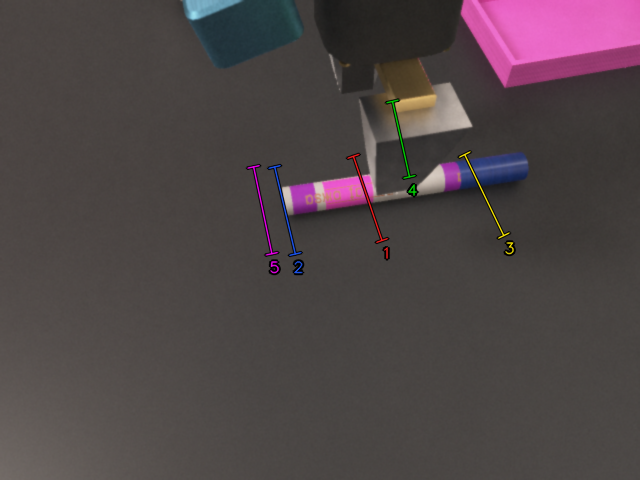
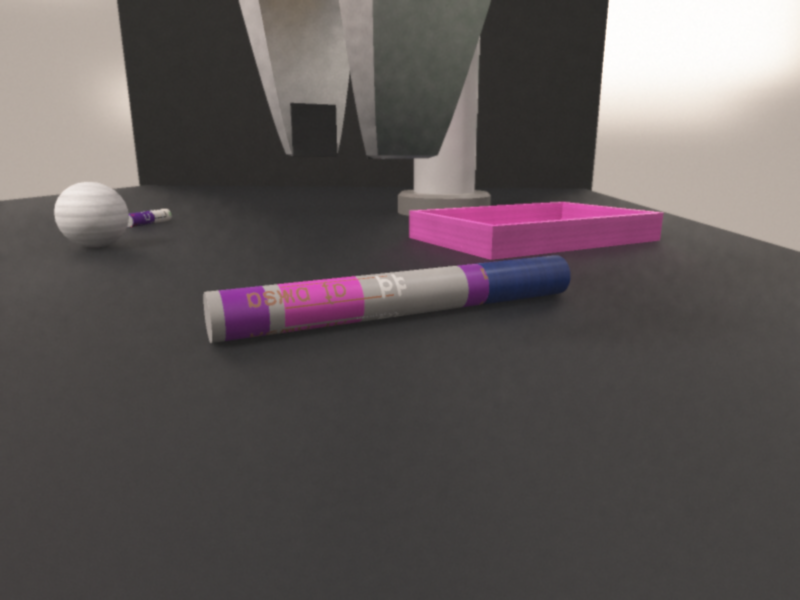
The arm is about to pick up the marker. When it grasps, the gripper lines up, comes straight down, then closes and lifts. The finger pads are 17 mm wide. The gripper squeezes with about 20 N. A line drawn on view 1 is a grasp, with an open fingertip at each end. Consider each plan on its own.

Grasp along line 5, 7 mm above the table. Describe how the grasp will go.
The fingers miss it, and close on air.

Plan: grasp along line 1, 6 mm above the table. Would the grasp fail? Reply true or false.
false

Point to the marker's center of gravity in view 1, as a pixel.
(405, 183)

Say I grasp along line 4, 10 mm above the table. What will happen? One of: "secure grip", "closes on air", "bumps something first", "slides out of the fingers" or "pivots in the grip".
bumps something first
